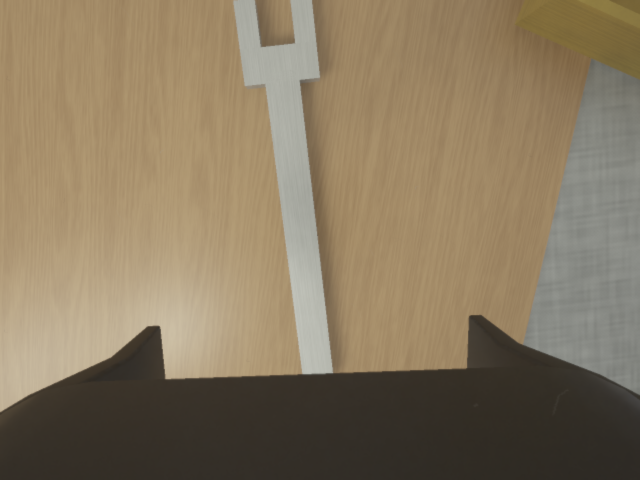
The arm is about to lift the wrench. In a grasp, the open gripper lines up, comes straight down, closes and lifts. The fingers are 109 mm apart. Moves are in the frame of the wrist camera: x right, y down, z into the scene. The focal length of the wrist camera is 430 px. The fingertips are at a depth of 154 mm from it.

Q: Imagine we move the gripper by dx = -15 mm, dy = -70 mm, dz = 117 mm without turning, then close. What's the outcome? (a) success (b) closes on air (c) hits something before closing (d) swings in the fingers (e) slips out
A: b

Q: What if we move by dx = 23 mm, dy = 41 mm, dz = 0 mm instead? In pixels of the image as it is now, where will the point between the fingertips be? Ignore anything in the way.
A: (382, 466)

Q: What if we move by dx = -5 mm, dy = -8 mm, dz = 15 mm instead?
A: (305, 319)

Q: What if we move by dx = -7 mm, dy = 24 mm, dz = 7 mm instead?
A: (297, 409)

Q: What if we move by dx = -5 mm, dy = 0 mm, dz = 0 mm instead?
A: (301, 350)

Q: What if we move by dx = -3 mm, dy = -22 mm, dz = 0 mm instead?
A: (309, 290)

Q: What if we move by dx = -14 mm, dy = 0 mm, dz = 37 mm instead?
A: (285, 329)

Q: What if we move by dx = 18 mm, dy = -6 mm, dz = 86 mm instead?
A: (349, 300)
